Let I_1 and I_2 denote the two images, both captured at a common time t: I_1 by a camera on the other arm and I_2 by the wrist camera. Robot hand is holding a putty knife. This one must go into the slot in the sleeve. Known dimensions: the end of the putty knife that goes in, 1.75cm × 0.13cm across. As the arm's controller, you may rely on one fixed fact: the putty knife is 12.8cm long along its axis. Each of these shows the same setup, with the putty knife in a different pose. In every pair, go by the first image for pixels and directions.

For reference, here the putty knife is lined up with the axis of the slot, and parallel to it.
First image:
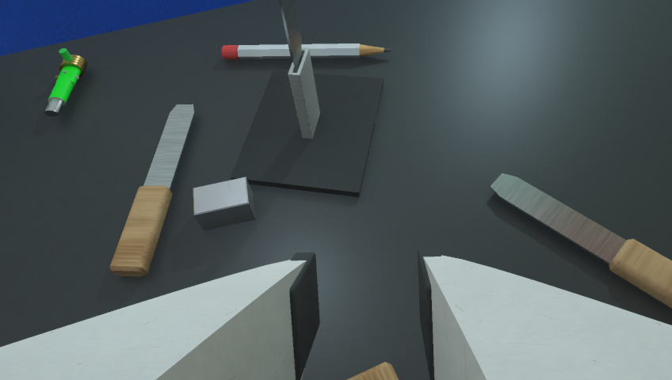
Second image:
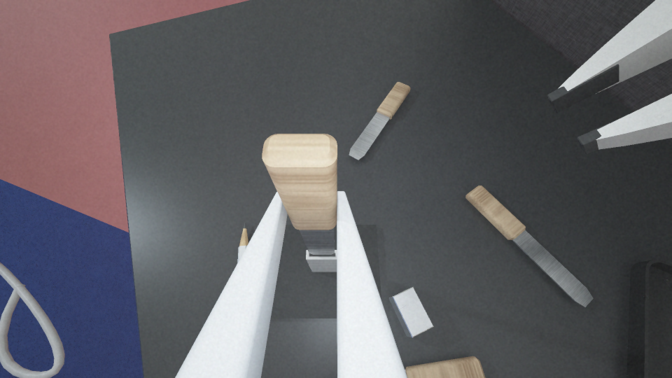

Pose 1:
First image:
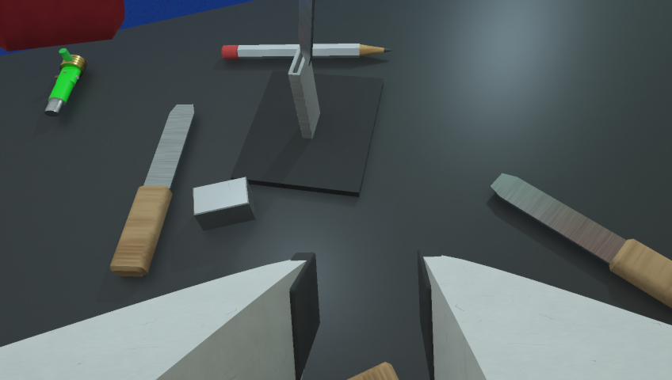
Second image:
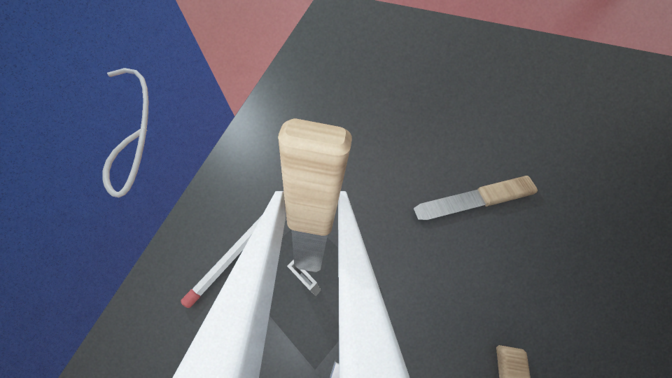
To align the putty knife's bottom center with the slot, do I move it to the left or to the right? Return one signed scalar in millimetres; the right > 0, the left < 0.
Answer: -4

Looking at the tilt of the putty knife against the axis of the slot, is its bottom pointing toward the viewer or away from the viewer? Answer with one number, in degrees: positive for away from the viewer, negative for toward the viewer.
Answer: 3

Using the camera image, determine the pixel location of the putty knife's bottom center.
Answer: x=304, y=58

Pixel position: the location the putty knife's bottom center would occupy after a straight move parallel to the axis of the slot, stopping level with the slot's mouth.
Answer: x=305, y=62
